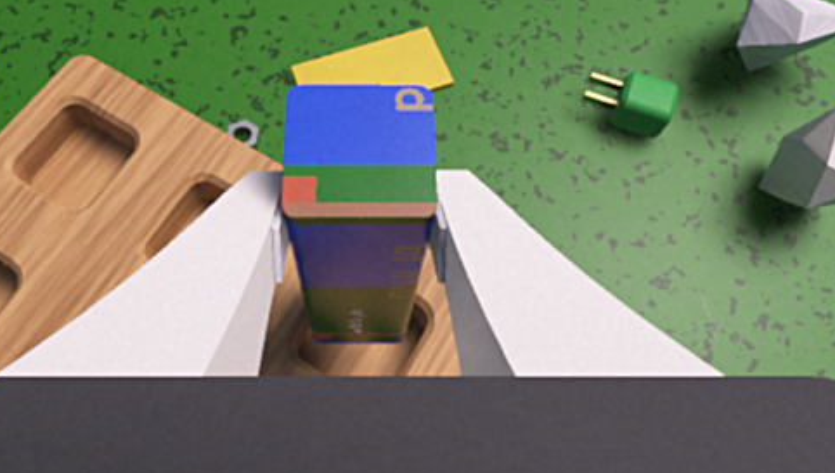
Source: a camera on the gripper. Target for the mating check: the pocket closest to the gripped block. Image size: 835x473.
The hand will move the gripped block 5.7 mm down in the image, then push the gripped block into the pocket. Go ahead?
Not yet. Turn the gripped block 32° clockwise, as seen from its tail end. Then make that move, and guide it straight in.
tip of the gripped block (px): (358, 297)
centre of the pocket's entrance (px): (360, 330)
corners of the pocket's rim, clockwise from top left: (343, 258), (435, 312), (379, 408), (284, 348)

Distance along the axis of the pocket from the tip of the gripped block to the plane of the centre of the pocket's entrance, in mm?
Unclear when looking along the axis: roughly 0 to 21 mm. A side view would settle it.
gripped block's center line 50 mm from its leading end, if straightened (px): (358, 231)
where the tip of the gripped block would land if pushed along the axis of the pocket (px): (358, 310)
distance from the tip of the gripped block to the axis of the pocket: 5.7 mm
